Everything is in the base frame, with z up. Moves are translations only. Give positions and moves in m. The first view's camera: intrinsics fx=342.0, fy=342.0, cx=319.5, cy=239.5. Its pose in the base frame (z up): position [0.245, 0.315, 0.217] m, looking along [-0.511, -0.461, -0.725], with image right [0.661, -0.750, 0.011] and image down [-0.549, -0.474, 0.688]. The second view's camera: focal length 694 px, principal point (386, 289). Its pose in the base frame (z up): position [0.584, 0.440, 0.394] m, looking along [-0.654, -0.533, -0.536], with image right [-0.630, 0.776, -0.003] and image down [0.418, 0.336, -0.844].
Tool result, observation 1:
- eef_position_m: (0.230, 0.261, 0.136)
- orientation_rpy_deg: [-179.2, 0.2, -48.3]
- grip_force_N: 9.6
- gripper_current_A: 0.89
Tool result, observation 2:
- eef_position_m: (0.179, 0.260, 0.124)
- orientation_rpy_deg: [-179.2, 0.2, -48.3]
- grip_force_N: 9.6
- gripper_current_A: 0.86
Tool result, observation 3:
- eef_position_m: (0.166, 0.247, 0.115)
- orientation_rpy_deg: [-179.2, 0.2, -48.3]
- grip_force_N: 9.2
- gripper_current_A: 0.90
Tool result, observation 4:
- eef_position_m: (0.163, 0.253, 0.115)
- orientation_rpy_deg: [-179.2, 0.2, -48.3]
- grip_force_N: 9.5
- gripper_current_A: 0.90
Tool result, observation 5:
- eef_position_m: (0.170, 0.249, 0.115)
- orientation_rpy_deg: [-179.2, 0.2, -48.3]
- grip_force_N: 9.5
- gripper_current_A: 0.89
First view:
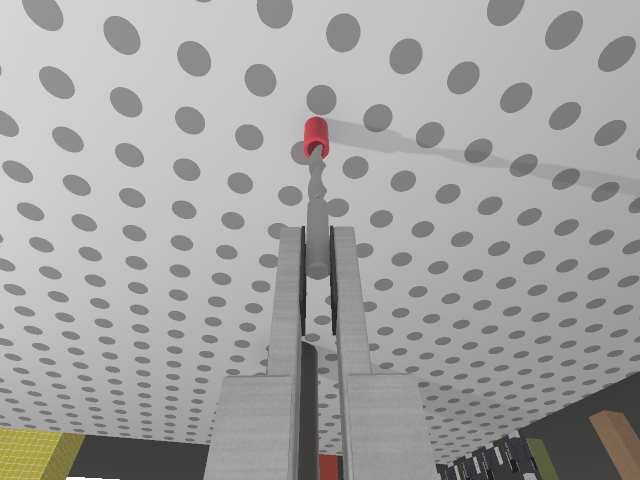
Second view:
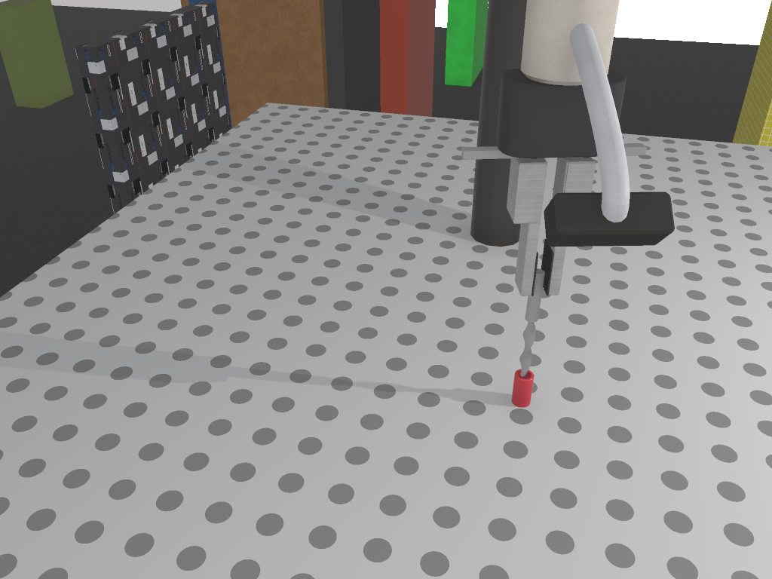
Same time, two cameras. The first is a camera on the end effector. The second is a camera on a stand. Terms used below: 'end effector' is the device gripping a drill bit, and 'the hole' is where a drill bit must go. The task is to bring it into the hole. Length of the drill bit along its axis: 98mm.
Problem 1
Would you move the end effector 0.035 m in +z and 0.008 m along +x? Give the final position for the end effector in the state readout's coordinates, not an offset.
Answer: (0.178, 0.249, 0.150)

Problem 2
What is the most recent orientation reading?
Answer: [-179.2, 0.2, -48.3]
